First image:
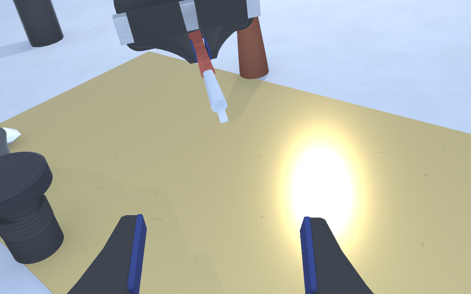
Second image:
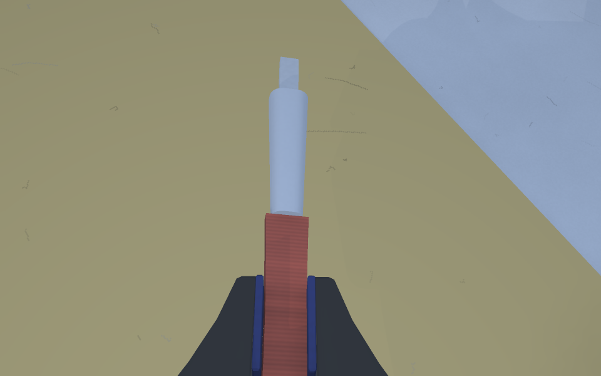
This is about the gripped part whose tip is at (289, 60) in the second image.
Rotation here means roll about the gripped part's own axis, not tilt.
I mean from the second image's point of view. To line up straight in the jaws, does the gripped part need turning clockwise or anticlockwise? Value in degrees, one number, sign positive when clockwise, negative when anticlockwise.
-8.3

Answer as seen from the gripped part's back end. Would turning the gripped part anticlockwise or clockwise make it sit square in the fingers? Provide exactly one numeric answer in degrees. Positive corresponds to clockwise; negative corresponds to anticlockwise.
-8.3

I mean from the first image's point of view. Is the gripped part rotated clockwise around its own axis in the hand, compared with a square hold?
no

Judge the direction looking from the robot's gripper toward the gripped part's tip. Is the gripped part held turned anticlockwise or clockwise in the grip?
clockwise
